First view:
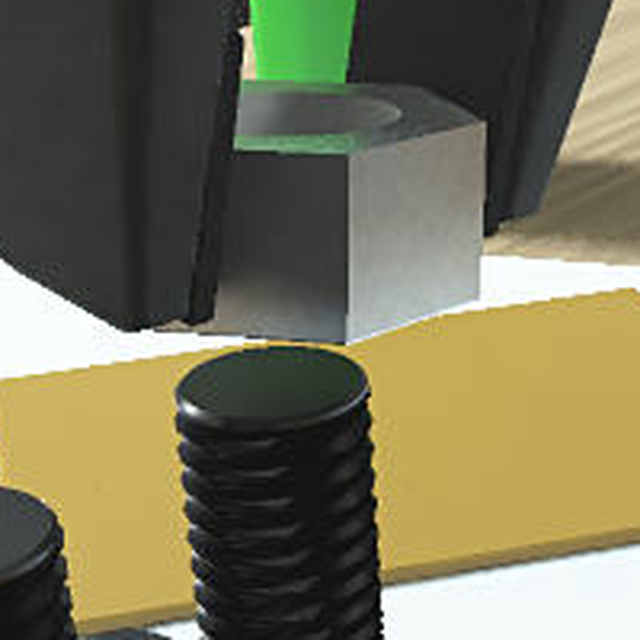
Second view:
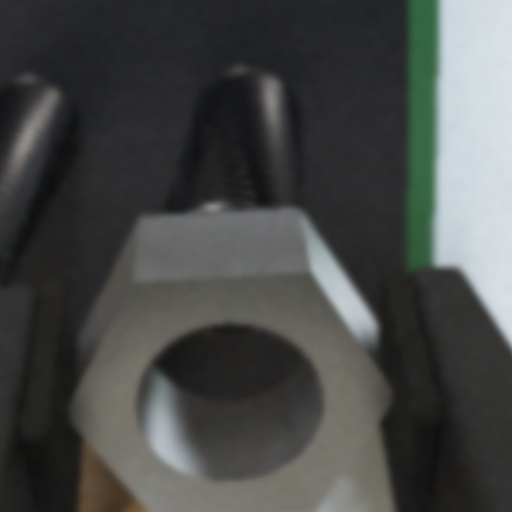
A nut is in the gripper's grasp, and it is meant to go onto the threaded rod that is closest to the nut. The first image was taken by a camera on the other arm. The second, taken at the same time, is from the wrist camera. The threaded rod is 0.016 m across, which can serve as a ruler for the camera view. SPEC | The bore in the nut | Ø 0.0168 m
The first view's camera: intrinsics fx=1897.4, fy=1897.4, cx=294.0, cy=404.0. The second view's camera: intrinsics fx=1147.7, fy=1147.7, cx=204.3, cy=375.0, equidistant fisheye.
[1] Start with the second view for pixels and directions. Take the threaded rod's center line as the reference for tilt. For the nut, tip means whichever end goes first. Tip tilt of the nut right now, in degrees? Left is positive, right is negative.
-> +5°
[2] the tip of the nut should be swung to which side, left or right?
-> right
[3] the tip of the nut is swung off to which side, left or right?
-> left
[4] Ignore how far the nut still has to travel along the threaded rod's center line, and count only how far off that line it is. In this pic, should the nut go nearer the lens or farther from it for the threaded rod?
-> Nearer
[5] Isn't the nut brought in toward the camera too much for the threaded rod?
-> No
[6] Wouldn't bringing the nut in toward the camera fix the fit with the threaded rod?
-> Yes
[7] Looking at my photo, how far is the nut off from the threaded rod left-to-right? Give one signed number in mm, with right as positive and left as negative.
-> +1.0 mm
